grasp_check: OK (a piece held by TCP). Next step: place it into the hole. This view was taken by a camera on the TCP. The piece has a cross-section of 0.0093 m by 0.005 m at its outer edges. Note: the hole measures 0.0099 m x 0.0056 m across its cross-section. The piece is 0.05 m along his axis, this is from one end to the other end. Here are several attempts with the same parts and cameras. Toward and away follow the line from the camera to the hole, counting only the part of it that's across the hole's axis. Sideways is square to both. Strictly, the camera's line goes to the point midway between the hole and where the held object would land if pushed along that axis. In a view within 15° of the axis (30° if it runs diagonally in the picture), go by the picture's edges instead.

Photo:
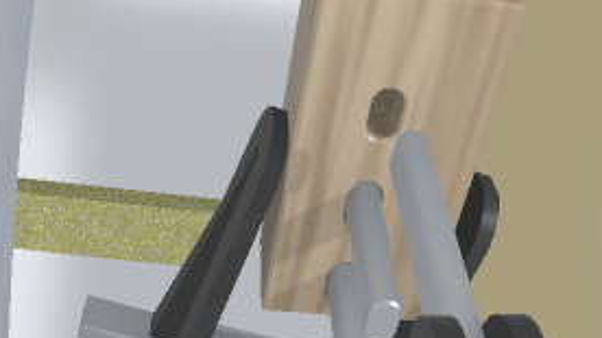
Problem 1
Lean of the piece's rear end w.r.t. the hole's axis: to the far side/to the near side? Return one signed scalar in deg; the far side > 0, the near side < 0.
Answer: 0

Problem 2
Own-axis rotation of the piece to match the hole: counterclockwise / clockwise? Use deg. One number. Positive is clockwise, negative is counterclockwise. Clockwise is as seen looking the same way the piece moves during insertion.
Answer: -1

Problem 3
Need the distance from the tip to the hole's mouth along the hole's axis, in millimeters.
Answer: 9

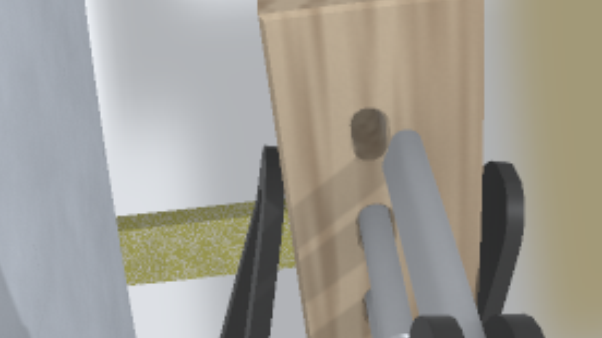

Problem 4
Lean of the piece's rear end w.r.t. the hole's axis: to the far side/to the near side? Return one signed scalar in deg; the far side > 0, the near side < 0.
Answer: 0

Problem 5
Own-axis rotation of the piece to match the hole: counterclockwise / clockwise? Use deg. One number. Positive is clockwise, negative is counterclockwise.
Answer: -20

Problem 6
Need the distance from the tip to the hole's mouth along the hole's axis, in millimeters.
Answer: 1

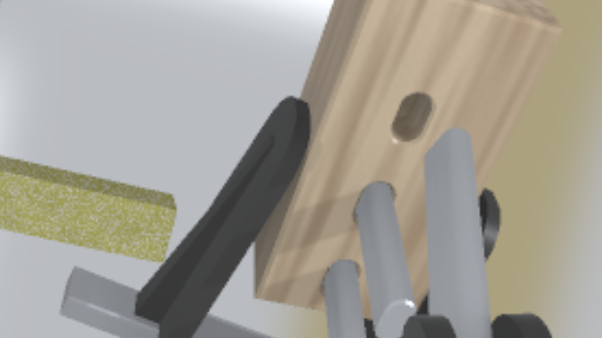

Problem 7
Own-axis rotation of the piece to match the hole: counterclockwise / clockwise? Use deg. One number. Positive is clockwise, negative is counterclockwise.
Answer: -13

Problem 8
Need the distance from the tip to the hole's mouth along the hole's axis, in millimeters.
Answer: 10

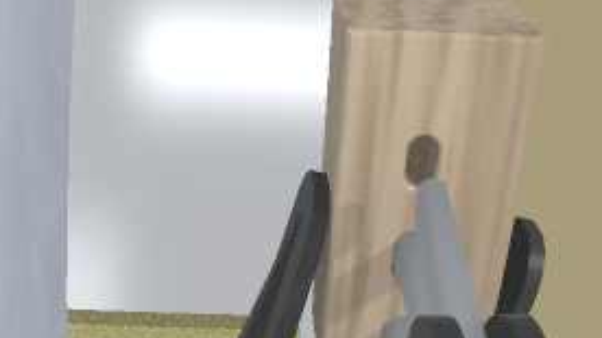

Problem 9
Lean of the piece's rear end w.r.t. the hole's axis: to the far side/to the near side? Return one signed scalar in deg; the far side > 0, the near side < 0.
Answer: -7

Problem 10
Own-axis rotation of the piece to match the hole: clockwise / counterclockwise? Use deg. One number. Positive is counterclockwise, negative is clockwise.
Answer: +2

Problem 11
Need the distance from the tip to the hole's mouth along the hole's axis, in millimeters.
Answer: 7
